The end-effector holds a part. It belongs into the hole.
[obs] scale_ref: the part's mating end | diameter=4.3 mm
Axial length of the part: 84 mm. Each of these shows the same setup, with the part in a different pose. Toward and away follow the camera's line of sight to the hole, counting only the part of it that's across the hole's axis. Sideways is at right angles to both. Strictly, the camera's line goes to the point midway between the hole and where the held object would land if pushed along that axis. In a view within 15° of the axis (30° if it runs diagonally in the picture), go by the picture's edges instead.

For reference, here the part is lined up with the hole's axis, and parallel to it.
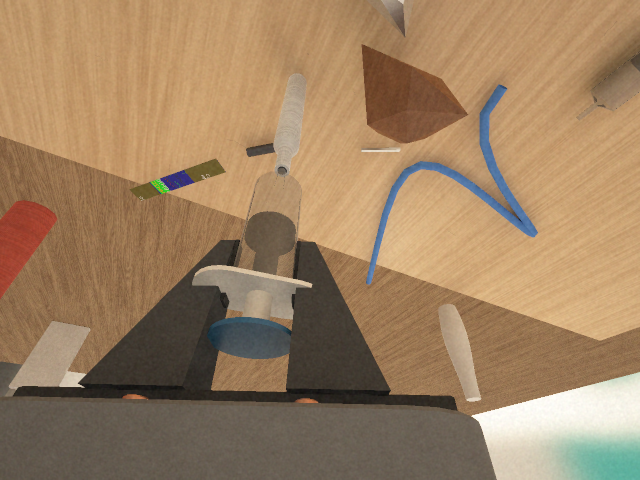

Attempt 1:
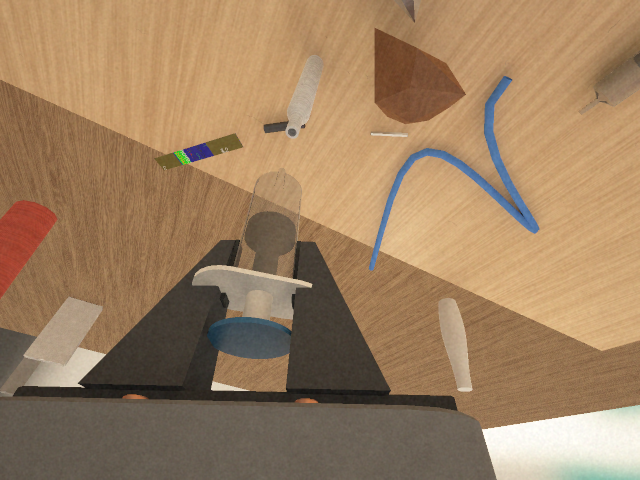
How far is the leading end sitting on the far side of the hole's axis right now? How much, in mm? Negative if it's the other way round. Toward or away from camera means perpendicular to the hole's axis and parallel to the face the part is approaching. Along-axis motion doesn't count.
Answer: 3.5
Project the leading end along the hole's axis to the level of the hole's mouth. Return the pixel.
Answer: x=292, y=138

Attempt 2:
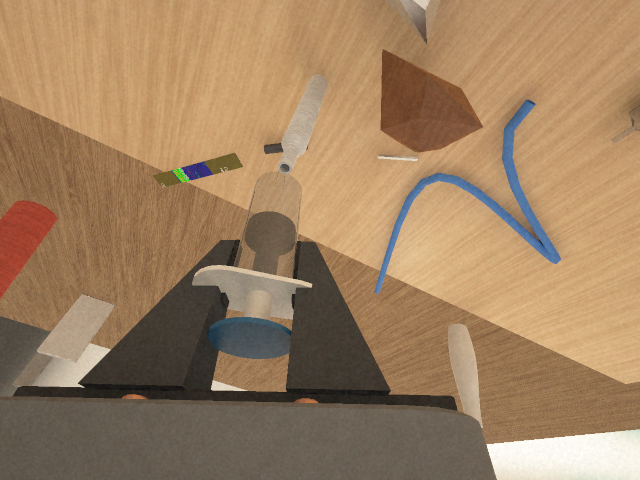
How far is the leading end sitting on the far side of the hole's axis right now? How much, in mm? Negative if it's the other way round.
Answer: 0.7
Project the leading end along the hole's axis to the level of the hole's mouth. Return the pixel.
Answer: x=282, y=168
